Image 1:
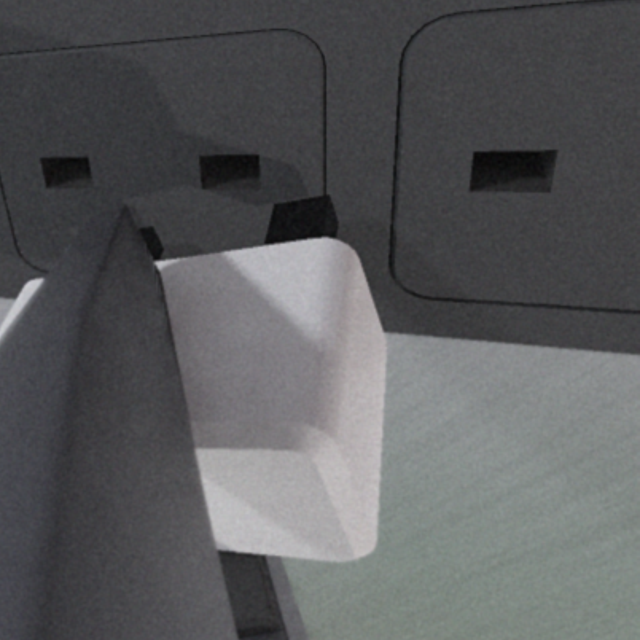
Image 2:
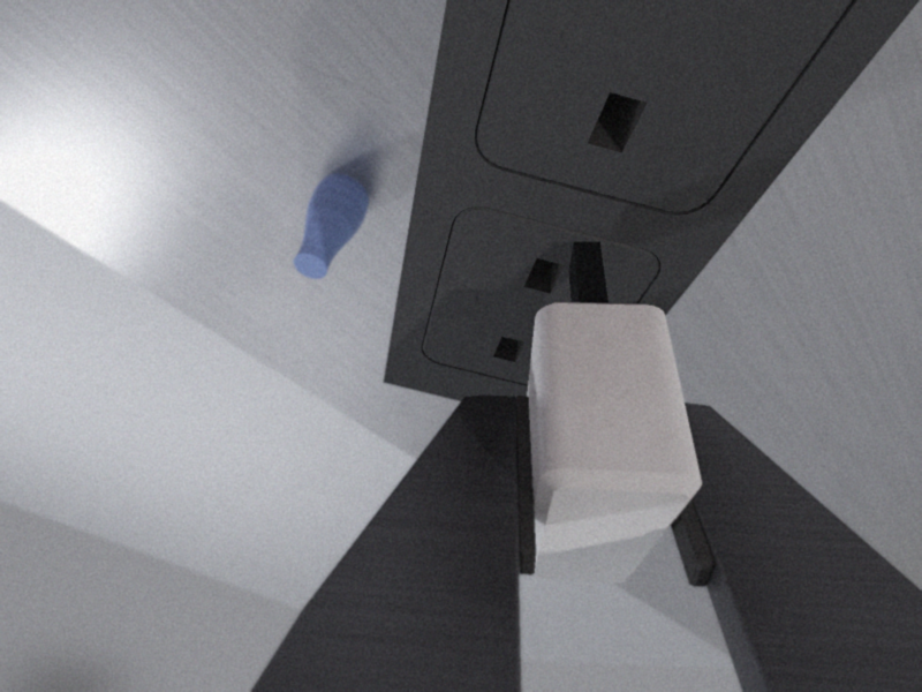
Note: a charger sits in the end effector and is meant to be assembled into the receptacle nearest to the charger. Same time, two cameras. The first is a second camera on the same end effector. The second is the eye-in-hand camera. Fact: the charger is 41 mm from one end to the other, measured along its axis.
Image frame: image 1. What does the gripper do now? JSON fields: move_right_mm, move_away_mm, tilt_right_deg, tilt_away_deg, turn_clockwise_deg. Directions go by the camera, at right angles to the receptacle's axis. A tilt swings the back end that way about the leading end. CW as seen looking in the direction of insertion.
{"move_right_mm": -11.3, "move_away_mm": -1.3, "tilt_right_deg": -2, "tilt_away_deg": -4, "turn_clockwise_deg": 14}
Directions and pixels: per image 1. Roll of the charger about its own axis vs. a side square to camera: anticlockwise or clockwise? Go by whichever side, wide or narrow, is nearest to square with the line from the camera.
Anticlockwise
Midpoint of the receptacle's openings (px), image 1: (143, 172)
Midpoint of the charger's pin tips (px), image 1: (216, 225)
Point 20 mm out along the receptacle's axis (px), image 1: (95, 255)
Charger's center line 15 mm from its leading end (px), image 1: (190, 303)
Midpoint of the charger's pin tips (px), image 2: (574, 301)
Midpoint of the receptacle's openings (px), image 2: (524, 316)
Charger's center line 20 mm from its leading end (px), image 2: (583, 400)
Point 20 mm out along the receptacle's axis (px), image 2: (516, 404)
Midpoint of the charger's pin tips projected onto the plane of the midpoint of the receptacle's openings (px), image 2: (575, 291)
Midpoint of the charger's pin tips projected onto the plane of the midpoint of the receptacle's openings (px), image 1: (220, 215)
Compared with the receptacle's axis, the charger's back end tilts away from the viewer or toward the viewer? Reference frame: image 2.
Away
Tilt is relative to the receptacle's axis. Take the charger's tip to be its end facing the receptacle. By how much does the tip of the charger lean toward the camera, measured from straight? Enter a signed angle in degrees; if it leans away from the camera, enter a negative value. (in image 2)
2°
